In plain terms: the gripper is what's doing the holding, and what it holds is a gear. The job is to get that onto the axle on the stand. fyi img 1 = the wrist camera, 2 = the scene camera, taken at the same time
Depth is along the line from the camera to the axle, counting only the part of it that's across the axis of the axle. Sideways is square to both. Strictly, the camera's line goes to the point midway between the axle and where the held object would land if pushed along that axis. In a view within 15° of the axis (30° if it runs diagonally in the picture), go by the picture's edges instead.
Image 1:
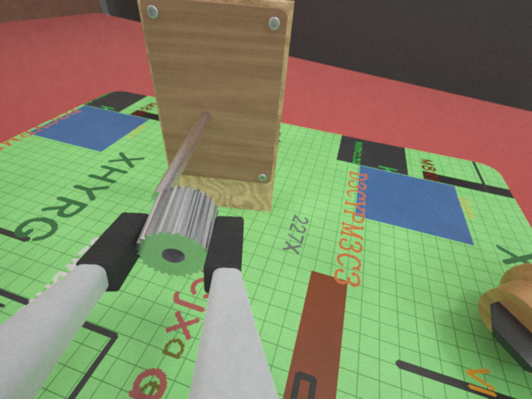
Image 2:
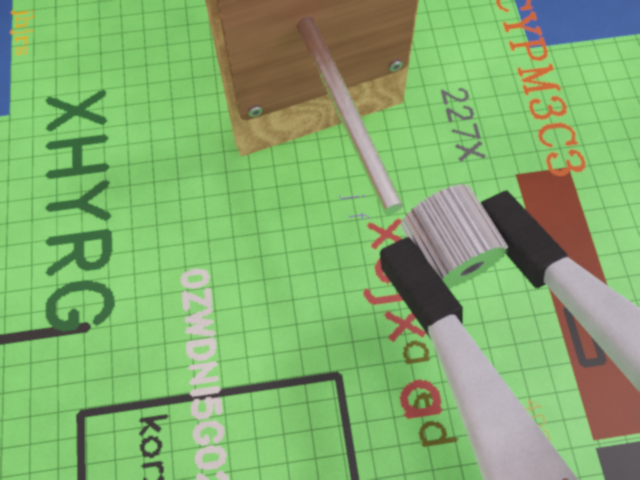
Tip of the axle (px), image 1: [159, 198]
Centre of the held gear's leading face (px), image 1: [187, 209]
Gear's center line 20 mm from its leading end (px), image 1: [173, 255]
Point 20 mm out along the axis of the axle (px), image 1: [135, 240]
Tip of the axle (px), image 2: [393, 209]
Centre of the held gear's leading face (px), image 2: [435, 207]
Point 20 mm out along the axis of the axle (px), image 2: [423, 272]
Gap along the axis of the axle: 3.5 mm
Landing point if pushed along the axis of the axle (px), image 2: [430, 197]
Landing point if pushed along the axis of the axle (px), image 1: [190, 202]
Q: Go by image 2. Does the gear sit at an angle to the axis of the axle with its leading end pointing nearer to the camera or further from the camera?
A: Nearer
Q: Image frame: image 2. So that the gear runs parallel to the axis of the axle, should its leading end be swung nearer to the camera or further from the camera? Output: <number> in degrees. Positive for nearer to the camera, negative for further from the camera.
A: -2
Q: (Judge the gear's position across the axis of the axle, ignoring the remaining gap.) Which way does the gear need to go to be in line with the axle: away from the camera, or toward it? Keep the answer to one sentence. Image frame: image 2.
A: It needs to go toward the camera.
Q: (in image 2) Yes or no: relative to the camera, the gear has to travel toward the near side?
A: Yes
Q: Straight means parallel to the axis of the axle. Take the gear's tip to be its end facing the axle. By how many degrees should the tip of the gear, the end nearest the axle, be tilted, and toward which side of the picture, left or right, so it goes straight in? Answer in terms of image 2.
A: 4° to the right
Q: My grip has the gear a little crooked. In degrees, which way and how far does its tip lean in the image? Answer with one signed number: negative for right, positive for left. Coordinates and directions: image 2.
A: 4°
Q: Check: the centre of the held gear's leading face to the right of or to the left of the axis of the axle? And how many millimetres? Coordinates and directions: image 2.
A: Right, 10.4 mm
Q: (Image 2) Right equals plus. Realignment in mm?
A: -10.4 mm
